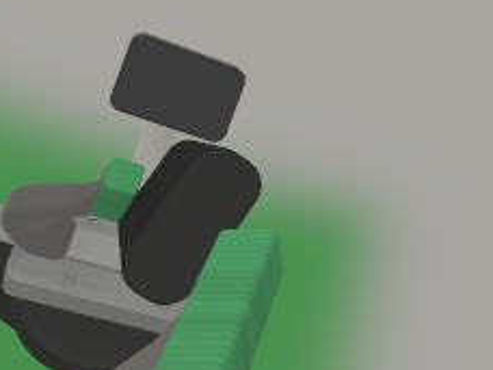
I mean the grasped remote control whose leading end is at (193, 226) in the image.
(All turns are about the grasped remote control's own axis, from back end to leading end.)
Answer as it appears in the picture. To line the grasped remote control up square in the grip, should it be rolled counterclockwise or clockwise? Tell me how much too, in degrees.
counterclockwise, 16 degrees
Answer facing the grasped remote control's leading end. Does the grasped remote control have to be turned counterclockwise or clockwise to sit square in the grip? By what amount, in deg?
counterclockwise, 16 degrees
